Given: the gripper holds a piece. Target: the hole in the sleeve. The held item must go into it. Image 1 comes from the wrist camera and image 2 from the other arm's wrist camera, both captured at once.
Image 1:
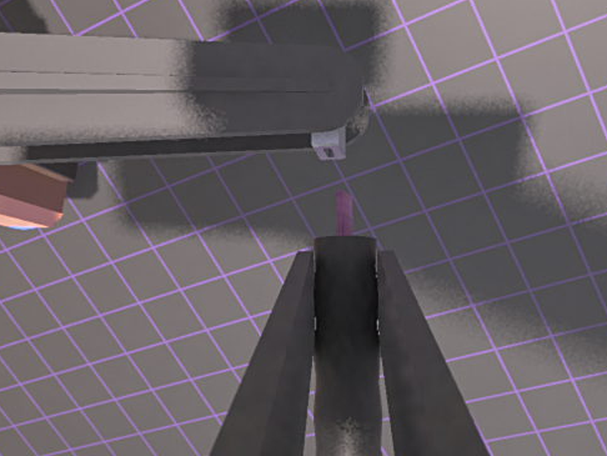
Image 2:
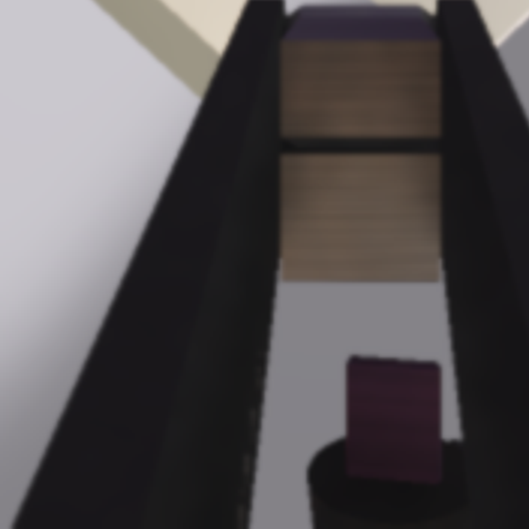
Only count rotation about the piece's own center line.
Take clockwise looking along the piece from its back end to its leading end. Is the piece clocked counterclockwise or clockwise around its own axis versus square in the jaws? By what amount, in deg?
15 degrees counterclockwise
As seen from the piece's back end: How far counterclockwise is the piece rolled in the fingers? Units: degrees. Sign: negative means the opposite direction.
15
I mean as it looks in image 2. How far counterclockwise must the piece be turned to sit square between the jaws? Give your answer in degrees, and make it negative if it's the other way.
15
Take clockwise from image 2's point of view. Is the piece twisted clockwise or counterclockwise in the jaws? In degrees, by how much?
15 degrees clockwise
